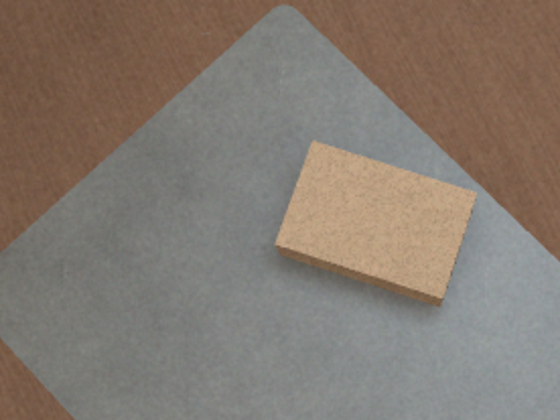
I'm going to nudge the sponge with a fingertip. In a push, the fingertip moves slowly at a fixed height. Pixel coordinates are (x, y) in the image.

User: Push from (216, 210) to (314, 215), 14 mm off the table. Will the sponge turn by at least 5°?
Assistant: No
